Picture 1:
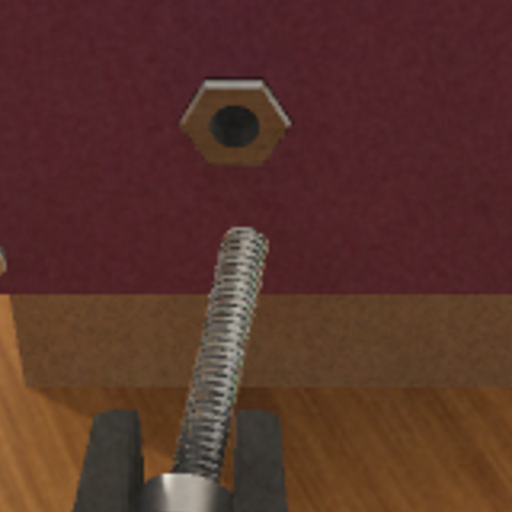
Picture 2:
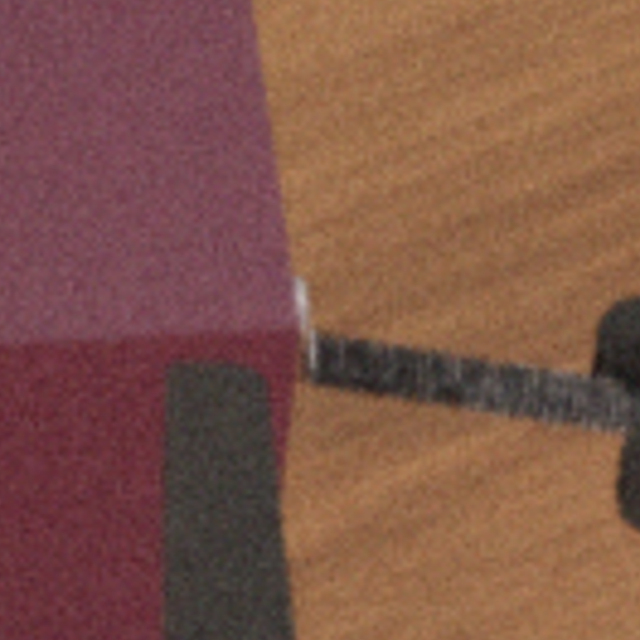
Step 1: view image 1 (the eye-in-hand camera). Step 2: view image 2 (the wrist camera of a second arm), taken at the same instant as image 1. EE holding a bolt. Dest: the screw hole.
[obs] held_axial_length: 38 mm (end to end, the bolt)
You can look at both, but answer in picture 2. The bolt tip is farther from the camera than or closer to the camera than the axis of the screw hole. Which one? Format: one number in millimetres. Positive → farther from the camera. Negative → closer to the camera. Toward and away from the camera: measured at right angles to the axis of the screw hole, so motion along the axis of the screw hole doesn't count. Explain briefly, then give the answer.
Picture 2: leading end at [304, 357], screw hole at [228, 302]
Picture 1: leading end at [245, 241], screw hole at [234, 126]
Let g be the gap along the axis, d the offset away from picture 2's camera, and s the offset downward in picture 2
s ≈ 4.7 mm
In picture 2 it looks 6.0 mm out along the axis: 0.99 g - 0.11 d = 6.0
In picture 1 it looks 11.5 mm out along the axis: 0.57 g + 0.62 d + 0.53 s = 11.5
Solving: g = 7.0 mm, d = 8.1 mm
Answer: 8.1
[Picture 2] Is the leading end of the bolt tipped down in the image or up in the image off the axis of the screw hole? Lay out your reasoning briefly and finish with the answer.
Leading end at [304, 357]
20 mm back along its center line: [540, 395]
If it were straight, that would be at [545, 343]
The difference has a component of 51.7 px down in the image
At about 12.17 px/mm, that's 51.7 / 12.17 = 4.2 mm
Its tail end leans asin(4.2 / 20) = 12° that way, so its leading end points up in the image
Answer: up
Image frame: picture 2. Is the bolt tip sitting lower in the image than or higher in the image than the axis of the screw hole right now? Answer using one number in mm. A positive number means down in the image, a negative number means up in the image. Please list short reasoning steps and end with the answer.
Leading end at [304, 357], screw hole at [228, 302]
Gap along the axis ≈ 6.9 mm
Pushed straight in, it lands at [220, 362]
Its miss has a component of 59.2 px down in the image
Scale that way ≈ 12.48 px/mm
Offset = 59.2 / 12.48 = 4.7 mm
Answer: 4.7
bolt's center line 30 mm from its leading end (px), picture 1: [195, 477]
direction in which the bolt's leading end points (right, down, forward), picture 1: [0.15, -0.85, 0.51]
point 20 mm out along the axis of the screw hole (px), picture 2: [476, 288]
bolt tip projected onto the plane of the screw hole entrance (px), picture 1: [247, 200]
